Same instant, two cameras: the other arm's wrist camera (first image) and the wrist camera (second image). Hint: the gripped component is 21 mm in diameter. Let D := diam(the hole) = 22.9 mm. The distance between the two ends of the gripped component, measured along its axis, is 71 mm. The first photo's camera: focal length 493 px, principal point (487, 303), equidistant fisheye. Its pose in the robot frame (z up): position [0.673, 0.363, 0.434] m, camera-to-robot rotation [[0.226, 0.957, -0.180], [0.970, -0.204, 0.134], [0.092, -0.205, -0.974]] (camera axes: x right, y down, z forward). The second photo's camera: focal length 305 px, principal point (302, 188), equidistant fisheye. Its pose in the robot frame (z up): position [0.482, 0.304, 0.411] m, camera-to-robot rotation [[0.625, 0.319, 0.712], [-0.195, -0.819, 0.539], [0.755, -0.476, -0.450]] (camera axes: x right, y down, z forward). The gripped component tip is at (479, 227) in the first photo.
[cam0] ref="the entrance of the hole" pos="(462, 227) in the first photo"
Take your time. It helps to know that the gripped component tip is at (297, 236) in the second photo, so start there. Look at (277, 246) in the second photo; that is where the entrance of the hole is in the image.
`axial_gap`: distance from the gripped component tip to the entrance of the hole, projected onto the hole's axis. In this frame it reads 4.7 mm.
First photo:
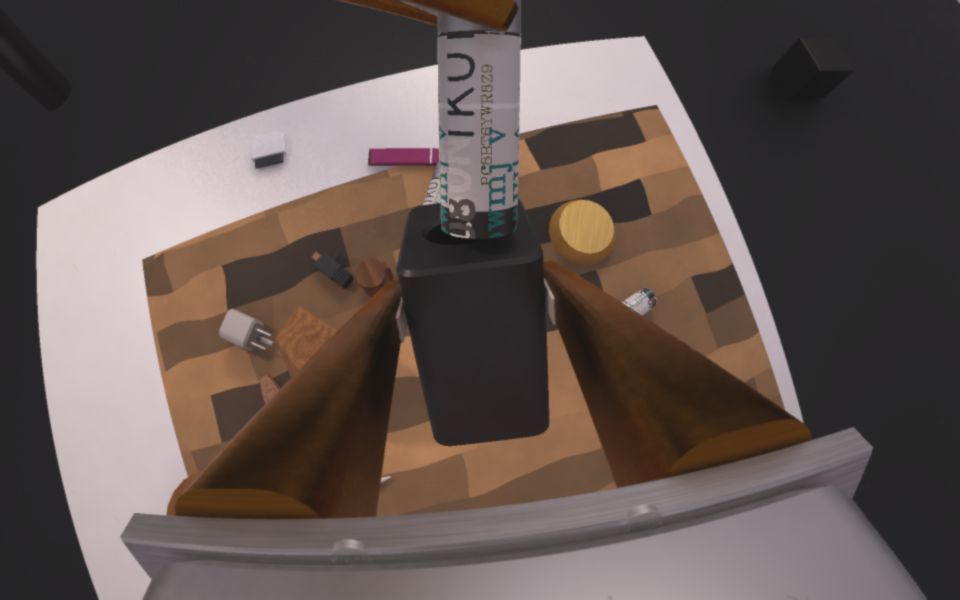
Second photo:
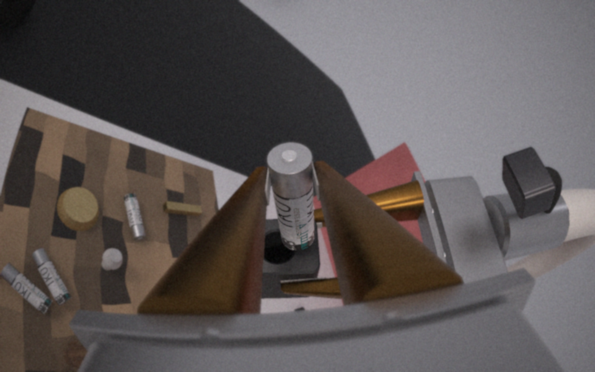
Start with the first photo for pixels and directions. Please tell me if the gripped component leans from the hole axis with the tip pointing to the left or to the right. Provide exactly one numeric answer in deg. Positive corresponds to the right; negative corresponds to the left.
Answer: -6
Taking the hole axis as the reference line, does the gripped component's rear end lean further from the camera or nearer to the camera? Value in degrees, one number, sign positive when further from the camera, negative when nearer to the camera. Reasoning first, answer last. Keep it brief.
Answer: If it were straight, the gripped component would be seen about 68° from end-on
It's seen about 73° from end-on
Its rear end leans 73 - 68 = 5° further from the camera, so its tip points nearer to the camera
Answer: 5
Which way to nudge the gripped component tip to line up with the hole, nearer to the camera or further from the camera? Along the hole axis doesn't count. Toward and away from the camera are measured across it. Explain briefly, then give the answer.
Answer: The first photo: tip at (479, 227), hole at (462, 227)
The second photo: tip at (297, 236), hole at (277, 246)
Let g be the gap along the axis, d the offset away from the first photo's camera, and s the offset to the right in the first photo
s ≈ 4.6 mm
In the first photo it looks -0.6 mm out along the axis: 0.93 g + 0.36 d - 0.01 s = -0.6
In the second photo it looks 13.8 mm across the axis (right is positive): -1.0 d + 0.09 s = 13.8
Solving: g = 4.6 mm, d = -13.4 mm
Answer: Further
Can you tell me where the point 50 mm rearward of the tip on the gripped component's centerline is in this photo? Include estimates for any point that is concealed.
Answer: (479, 43)
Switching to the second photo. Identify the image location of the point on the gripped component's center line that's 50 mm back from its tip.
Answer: (292, 185)
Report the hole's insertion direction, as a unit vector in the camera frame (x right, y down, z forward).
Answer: [-0.03, 0.56, 0.83]
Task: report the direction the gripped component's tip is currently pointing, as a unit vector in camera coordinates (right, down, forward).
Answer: [0.05, 0.65, 0.76]
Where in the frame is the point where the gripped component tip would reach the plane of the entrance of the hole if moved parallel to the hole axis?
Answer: (297, 239)
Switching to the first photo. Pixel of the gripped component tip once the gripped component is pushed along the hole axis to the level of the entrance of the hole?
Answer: (480, 243)
